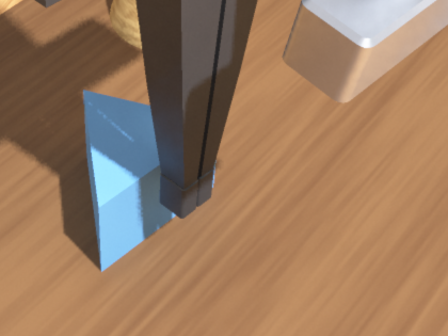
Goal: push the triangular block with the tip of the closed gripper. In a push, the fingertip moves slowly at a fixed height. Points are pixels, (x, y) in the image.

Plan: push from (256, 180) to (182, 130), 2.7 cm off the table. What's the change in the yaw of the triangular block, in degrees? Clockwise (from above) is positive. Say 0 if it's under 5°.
-30
